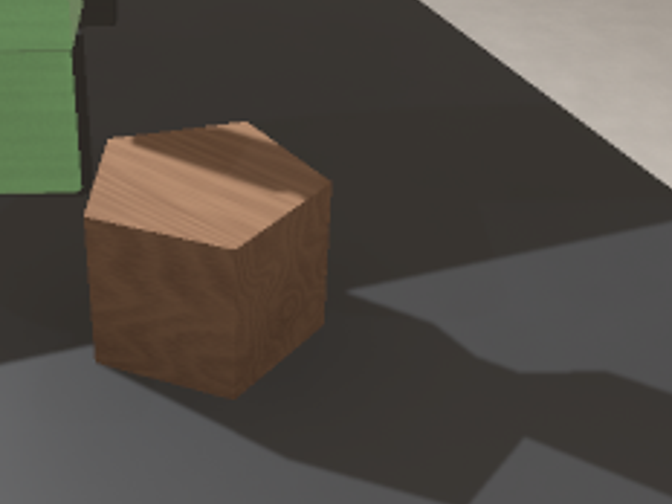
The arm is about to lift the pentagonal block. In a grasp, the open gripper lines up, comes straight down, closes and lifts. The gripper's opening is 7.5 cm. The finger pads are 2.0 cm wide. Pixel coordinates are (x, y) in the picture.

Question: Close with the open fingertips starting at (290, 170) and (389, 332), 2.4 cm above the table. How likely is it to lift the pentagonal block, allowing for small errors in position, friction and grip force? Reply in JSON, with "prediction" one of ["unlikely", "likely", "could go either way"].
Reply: {"prediction": "unlikely"}
